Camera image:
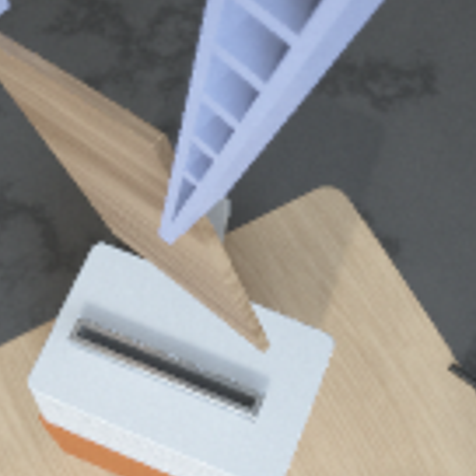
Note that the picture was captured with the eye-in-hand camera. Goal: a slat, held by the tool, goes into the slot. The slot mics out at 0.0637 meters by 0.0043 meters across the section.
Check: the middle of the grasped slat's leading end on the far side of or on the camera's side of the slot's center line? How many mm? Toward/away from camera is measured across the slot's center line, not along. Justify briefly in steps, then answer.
Tip at (187, 286), slot at (166, 366)
Gap along the axis ≈ 43.2 mm
Pushed straight in, it lands at (179, 333)
Its miss has a component of 35.2 px away from the camera
Scale that way ≈ 2.86 px/mm
Offset = 35.2 / 2.86 = 12.3 mm
So: far side, 12.3 mm
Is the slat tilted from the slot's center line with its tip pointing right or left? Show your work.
Tip at (187, 286)
50 mm back along its center line: (130, 196)
If it were straight, that would be at (200, 205)
The difference has a component of 71.5 px left
At about 4.32 px/mm, that's 71.5 / 4.32 = 16.6 mm
Its tail end leans asin(16.6 / 50) = 19° that way, so its tip points right
So: right
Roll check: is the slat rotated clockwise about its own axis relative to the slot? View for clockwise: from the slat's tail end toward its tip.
yes
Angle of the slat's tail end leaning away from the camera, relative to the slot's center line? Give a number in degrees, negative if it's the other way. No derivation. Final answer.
1
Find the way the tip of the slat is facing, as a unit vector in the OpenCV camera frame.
[0.38, 0.39, 0.84]
